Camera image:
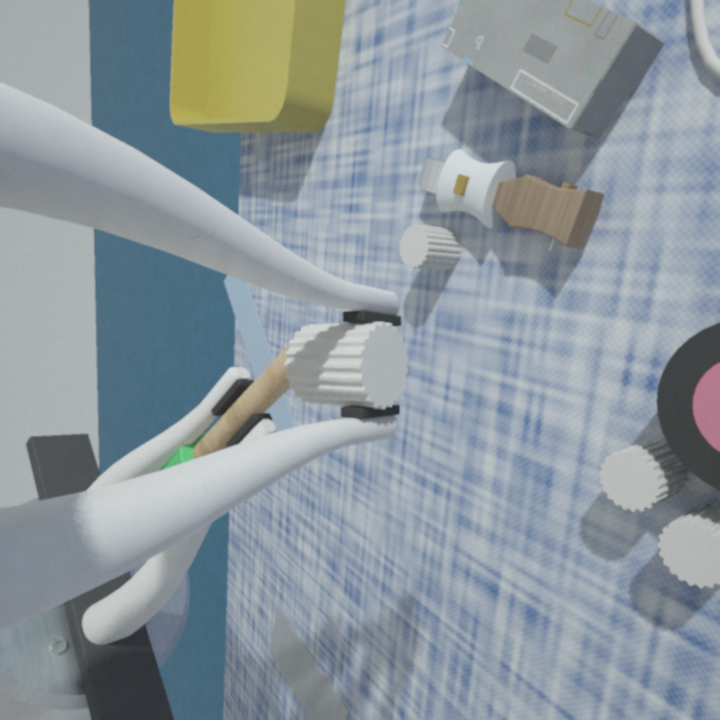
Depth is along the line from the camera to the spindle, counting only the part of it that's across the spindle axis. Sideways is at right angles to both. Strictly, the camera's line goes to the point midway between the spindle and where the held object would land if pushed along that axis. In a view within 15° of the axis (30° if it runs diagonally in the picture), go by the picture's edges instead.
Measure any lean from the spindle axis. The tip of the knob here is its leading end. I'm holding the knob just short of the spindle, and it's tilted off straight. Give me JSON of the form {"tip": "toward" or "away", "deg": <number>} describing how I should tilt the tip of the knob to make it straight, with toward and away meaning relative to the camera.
{"tip": "toward", "deg": 9.1}
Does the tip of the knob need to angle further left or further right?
Further right
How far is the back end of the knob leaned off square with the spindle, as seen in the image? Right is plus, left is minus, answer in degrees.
32.3°
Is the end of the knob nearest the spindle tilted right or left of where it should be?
left
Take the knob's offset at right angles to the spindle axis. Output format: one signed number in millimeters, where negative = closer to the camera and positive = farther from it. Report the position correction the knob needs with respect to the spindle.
2.5
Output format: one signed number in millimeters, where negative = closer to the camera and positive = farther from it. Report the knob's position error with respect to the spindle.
-2.5
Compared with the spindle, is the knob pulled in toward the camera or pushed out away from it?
Pulled in
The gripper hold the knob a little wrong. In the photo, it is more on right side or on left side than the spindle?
Right side
